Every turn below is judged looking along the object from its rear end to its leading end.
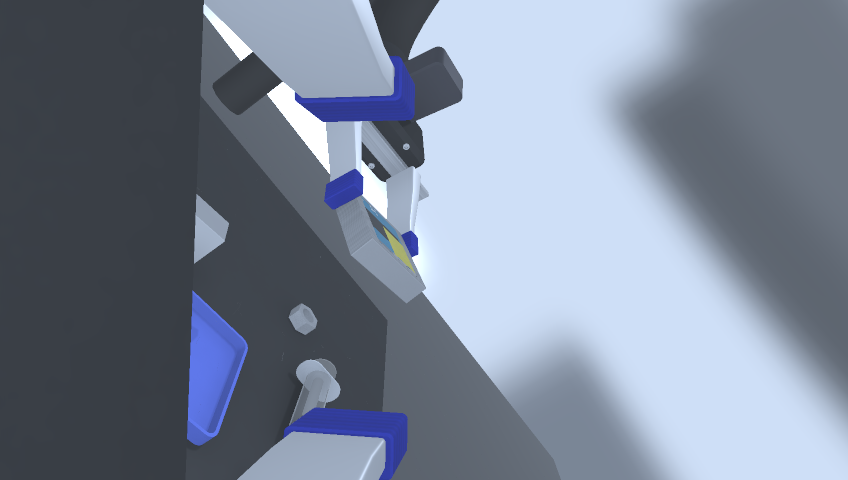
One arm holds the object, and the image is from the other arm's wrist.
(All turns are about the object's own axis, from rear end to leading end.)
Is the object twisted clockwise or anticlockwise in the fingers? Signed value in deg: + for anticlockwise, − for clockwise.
-1.9

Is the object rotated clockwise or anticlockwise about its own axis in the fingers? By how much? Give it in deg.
Clockwise, 1.9°
